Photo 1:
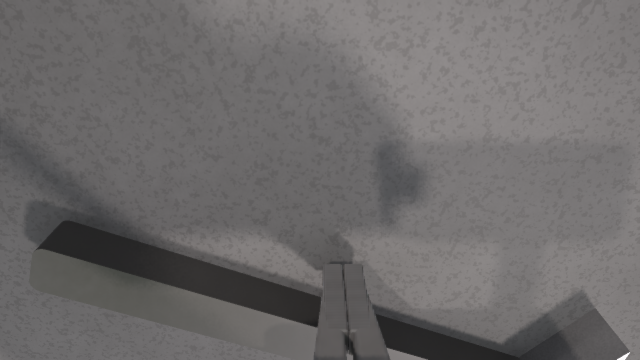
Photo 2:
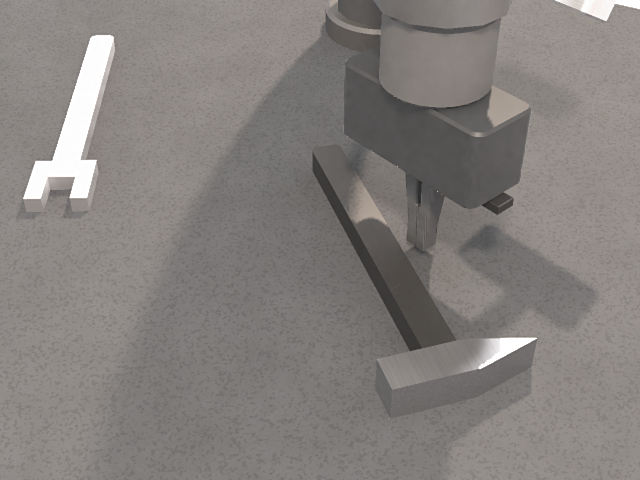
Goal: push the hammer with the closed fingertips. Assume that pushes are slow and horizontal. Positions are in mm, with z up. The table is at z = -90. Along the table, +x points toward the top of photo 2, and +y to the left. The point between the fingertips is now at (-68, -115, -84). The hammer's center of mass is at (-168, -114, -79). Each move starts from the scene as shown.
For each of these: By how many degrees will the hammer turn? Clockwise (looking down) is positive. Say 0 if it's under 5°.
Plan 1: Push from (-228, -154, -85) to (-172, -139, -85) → -21
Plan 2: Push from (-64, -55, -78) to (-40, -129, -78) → 29
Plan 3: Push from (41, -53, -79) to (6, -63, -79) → 0
